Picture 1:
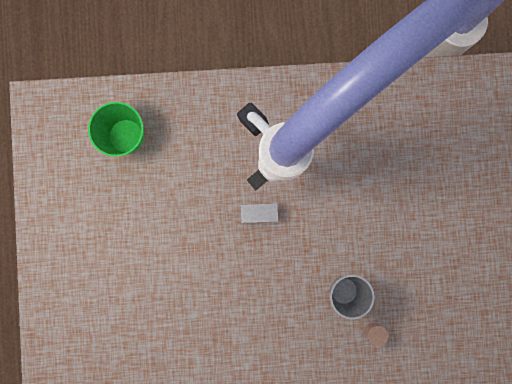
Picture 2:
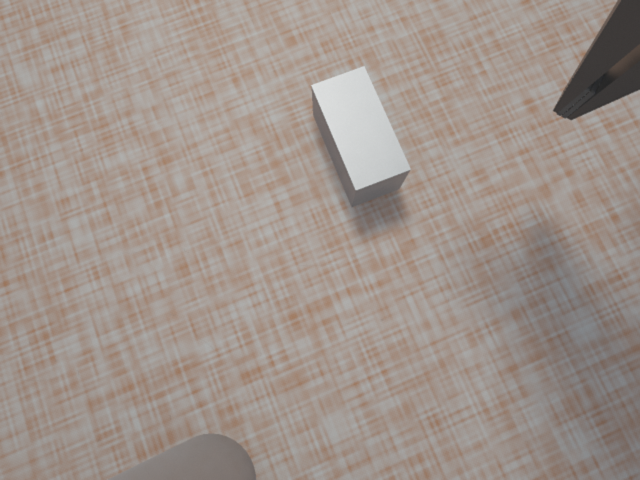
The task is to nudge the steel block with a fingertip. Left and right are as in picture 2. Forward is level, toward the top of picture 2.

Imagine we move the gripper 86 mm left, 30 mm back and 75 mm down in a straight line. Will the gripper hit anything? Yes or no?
Yes
